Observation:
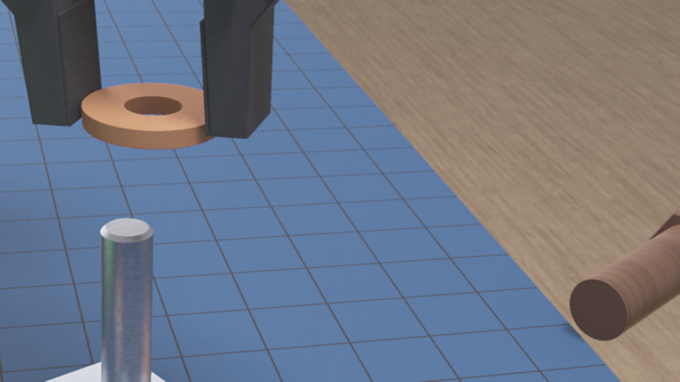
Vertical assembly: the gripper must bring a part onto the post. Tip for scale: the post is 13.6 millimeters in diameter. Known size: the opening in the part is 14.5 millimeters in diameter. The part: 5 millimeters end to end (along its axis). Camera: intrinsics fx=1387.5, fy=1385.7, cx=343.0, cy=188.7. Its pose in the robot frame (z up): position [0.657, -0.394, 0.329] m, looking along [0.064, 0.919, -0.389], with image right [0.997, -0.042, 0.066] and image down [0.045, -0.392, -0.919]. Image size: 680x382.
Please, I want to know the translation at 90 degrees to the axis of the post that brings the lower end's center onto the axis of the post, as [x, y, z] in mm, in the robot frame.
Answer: [-6.4, 1.4, 0.0]

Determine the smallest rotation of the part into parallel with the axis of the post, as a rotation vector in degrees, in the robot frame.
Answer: [0, 0, 0]

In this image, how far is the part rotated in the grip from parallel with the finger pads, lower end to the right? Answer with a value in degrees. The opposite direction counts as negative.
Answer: -4.7

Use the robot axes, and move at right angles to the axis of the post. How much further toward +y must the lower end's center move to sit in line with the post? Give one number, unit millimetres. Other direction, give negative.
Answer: 1.4

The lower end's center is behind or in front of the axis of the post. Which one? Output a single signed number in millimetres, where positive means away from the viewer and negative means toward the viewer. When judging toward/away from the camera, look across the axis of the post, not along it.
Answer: -2.0

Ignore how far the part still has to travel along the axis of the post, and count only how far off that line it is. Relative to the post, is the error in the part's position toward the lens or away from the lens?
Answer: Toward the lens

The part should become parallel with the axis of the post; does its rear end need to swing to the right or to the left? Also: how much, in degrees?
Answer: 0.0°
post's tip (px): [127, 227]
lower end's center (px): [153, 124]
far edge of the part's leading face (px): [152, 100]
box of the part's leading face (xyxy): [82, 101, 223, 150]
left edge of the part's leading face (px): [81, 123]
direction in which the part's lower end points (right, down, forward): [-0.07, 0.92, 0.39]
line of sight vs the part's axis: 69.4°

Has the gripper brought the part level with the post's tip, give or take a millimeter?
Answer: no
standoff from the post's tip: 29.3 mm
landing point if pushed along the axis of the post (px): [151, 230]
